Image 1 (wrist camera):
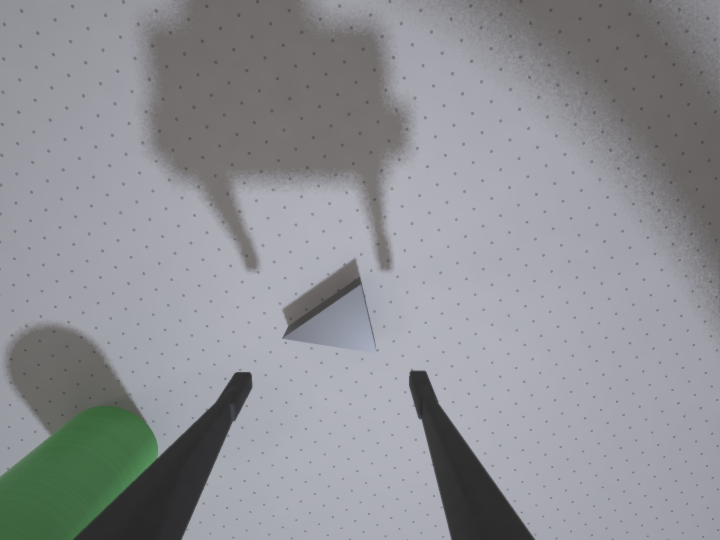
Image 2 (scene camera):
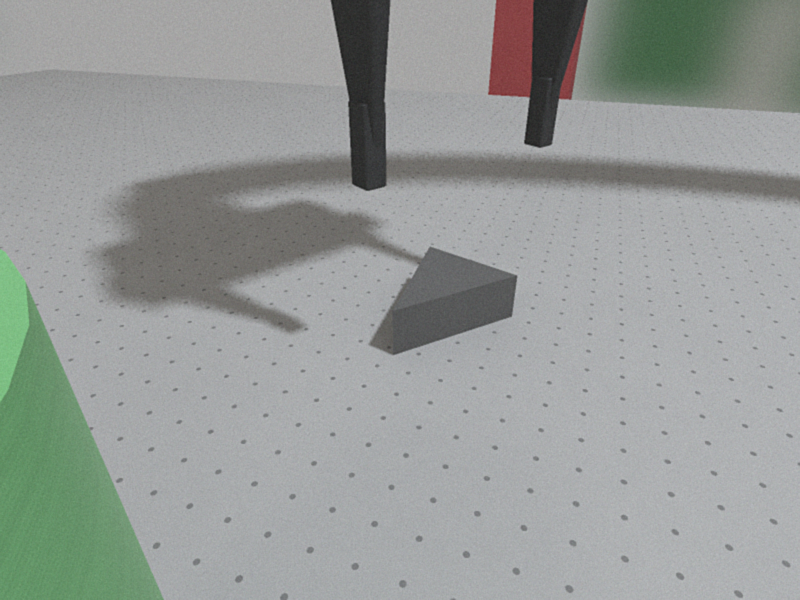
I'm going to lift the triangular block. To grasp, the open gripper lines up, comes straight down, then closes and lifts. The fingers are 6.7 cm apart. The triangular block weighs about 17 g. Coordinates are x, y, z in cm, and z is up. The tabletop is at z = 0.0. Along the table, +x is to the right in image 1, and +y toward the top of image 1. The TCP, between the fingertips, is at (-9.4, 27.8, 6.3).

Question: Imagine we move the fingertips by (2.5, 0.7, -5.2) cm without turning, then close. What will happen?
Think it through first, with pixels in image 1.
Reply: Open fingertips: (321, 321) and (439, 320)
Their height above the table: 1.1 cm
Way in: a finger hits the triangular block at (318, 320).
Answer: A finger hits the triangular block on the way in.

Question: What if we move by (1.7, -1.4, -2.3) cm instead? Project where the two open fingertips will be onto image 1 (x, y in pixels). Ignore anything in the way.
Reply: (302, 382) and (435, 381)

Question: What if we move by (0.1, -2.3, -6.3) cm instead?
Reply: (285, 361) and (394, 360)
